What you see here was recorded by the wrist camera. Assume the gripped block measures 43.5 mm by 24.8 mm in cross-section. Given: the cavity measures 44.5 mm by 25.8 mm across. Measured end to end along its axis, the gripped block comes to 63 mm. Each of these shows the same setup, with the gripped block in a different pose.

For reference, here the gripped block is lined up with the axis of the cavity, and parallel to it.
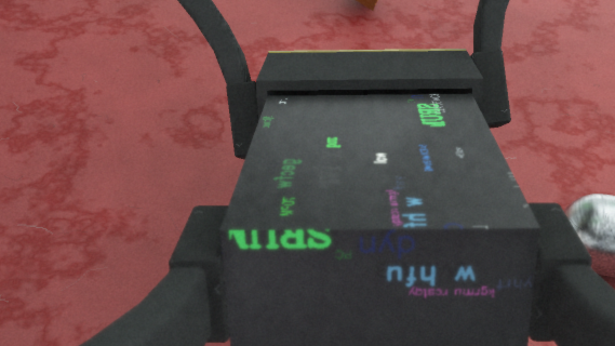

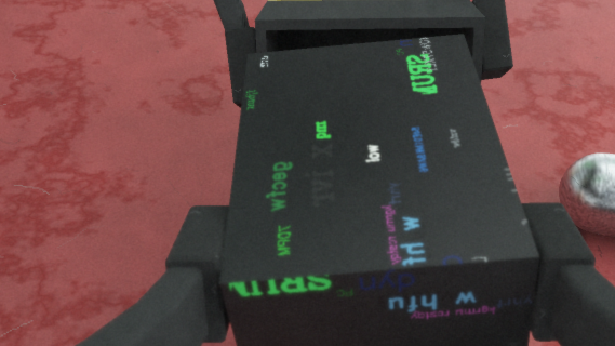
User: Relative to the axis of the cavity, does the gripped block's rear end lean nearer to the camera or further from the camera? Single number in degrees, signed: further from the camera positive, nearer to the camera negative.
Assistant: 17
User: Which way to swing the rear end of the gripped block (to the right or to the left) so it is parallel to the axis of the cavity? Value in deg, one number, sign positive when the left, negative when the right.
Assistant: 2
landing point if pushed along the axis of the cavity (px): (359, 87)
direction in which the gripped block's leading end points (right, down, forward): [-0.04, -0.64, 0.77]

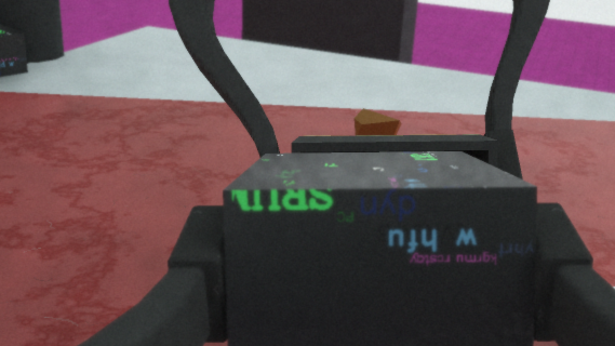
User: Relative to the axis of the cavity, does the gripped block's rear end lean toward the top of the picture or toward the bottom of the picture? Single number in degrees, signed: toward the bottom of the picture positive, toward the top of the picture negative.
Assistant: 0
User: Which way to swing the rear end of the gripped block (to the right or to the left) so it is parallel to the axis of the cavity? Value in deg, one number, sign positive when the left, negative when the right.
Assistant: 1
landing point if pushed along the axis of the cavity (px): (363, 200)
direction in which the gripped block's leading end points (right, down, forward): [-0.01, -0.13, 0.99]

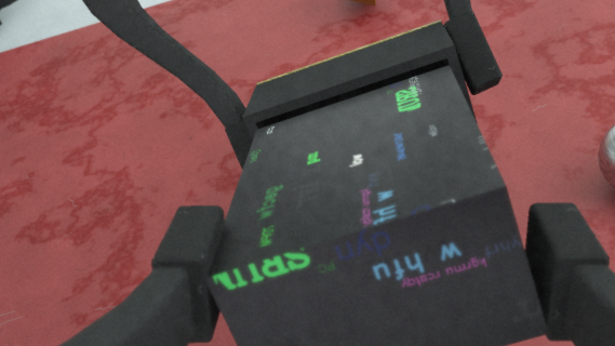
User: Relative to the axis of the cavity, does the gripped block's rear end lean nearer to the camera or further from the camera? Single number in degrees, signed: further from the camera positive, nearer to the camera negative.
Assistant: 0
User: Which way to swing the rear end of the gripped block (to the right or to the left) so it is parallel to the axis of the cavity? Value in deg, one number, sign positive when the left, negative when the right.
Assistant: 0
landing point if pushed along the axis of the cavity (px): (369, 142)
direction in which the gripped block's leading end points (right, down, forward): [0.01, -0.41, 0.91]
